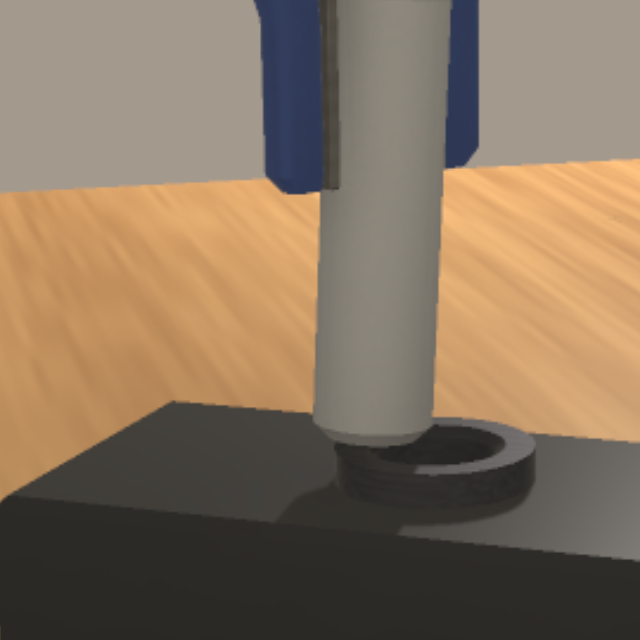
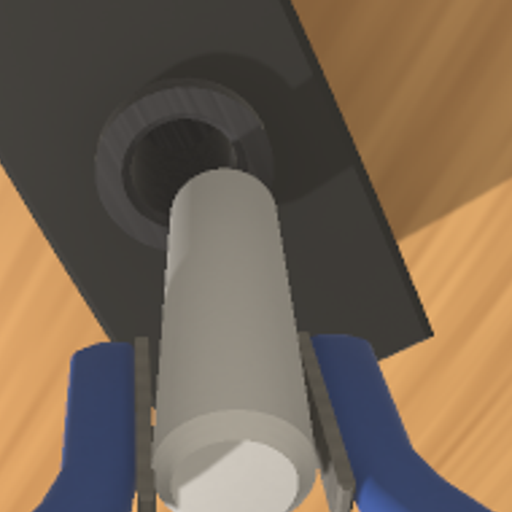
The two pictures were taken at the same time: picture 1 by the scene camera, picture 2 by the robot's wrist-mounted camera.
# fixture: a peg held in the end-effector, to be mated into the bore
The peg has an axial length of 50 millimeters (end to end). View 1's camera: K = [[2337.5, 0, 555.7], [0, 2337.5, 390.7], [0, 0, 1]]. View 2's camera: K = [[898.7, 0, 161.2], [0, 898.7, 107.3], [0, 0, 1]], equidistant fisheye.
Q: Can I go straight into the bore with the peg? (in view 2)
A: No. Tilt the peg's back end 4° right, pivoting on its tip. Shift the peg 4 mm left and 6 mm closer to the camera. Then slide it straight in.
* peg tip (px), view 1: (372, 435)
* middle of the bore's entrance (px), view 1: (435, 444)
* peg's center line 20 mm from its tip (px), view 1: (379, 256)
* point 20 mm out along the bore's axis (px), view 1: (432, 267)
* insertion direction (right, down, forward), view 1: [0.00, 0.96, 0.26]
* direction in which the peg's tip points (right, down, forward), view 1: [-0.05, 0.98, 0.21]
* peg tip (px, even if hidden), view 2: (223, 211)
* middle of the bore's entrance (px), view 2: (185, 172)
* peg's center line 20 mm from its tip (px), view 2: (227, 294)
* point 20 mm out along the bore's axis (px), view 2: (196, 249)
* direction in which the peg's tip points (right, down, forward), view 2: [0.04, -0.33, 0.94]
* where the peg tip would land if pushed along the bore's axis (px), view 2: (222, 208)
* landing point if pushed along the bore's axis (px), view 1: (372, 444)
